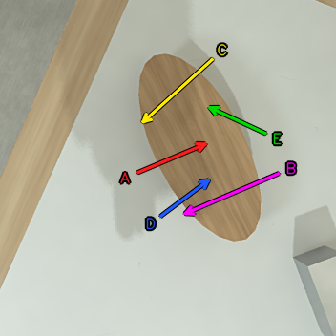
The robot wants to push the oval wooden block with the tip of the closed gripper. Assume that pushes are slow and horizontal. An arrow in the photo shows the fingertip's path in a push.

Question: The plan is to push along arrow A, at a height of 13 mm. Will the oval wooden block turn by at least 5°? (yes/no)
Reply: no

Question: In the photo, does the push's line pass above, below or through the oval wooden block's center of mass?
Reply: Through it

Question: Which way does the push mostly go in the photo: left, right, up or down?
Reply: right

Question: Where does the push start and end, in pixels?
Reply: From (138, 172) to (205, 144)
